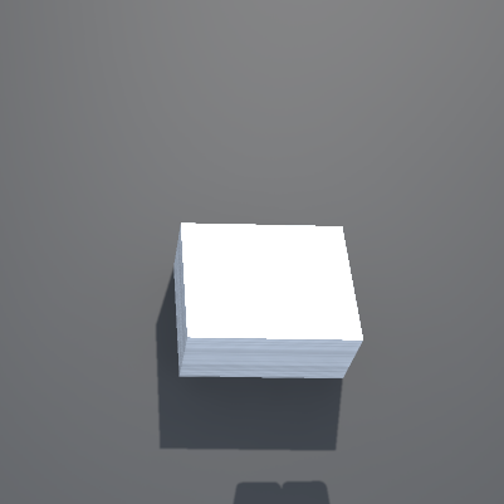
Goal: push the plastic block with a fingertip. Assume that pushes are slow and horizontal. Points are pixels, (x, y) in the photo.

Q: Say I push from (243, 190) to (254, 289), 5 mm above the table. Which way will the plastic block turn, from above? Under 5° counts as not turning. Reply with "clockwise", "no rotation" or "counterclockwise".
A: no rotation
